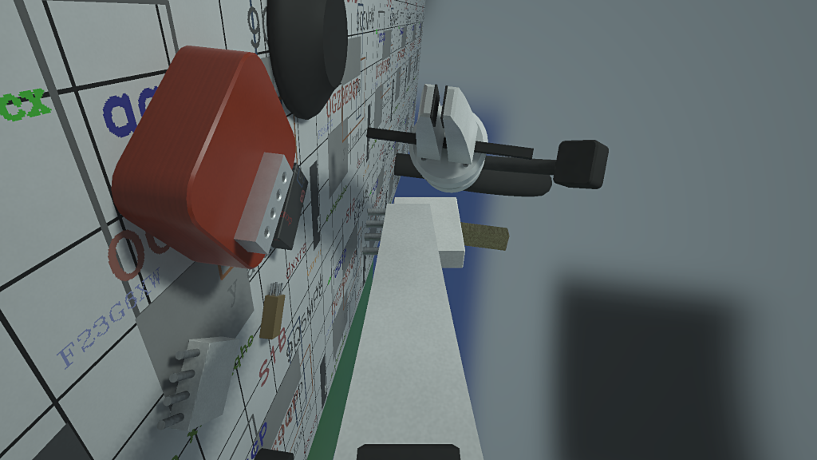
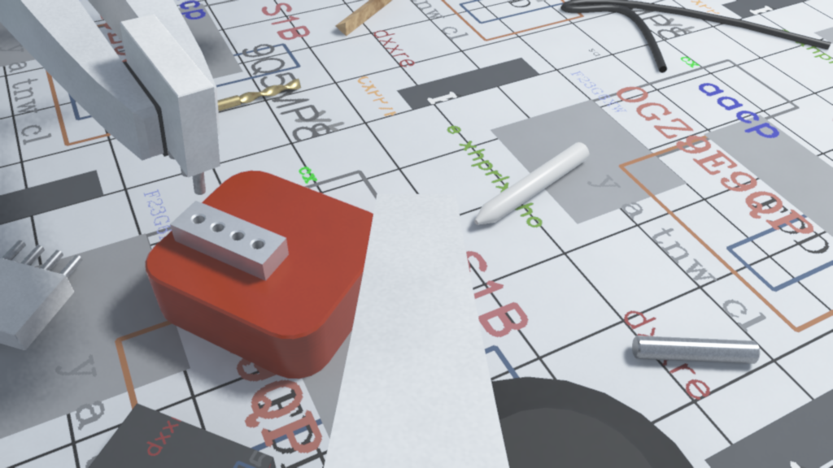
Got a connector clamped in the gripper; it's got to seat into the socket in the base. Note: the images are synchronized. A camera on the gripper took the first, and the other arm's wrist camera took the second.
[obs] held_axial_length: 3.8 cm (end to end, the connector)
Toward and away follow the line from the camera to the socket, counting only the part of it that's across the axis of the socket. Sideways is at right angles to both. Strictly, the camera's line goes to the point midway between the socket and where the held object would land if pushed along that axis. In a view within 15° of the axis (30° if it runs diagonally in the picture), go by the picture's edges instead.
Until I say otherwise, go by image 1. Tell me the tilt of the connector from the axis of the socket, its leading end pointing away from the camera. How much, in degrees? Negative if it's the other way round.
-3

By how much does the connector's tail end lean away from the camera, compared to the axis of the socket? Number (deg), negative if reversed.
3

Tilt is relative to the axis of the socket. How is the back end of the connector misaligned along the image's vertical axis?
Tilted up

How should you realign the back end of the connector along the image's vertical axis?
Tilt it down

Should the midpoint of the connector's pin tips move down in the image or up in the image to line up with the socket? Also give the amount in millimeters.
up, 6 mm

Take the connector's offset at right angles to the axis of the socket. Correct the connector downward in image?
No

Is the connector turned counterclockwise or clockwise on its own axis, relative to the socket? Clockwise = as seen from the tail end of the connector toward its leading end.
clockwise

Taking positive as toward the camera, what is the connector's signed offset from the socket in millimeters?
-8 mm

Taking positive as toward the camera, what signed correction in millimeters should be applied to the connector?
+8 mm
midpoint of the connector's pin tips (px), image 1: [365, 230]
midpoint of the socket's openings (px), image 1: [276, 204]
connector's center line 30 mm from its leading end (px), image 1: [440, 230]
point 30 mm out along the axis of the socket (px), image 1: [352, 213]
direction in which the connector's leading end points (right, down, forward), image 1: [-1.00, 0.00, 0.00]
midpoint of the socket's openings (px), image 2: [227, 231]
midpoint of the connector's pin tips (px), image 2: [180, 164]
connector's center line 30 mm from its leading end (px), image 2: [168, 78]
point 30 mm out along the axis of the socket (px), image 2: [211, 160]
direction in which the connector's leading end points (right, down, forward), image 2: [-0.15, 0.65, 0.75]
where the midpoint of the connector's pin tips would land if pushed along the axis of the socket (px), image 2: [203, 247]
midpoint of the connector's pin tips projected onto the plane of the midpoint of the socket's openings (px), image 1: [281, 219]
